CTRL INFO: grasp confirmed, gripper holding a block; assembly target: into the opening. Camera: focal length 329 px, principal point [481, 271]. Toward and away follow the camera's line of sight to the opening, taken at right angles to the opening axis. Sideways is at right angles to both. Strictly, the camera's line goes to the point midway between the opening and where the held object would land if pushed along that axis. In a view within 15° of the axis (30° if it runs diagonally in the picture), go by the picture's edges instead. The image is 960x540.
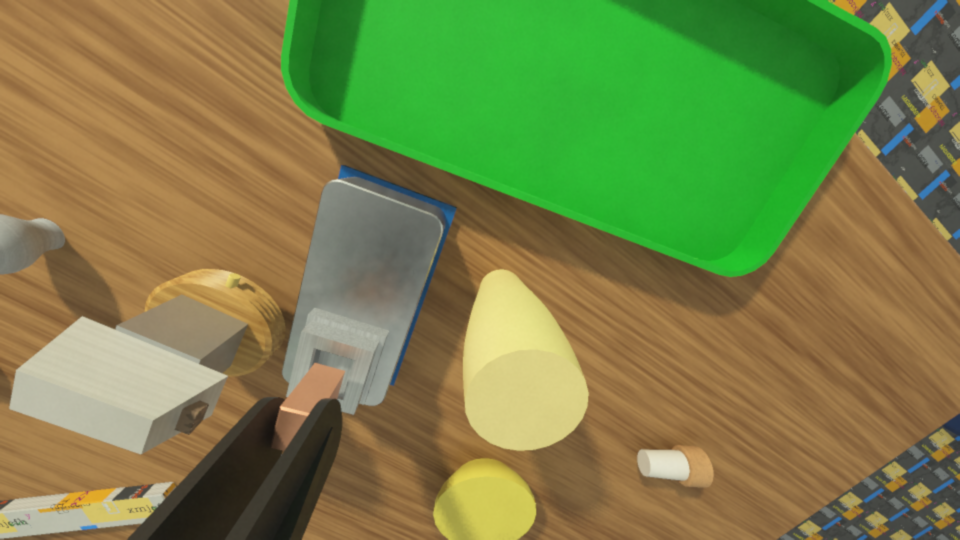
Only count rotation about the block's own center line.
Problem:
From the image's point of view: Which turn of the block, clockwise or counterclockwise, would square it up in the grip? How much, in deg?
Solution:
Counterclockwise, 17°
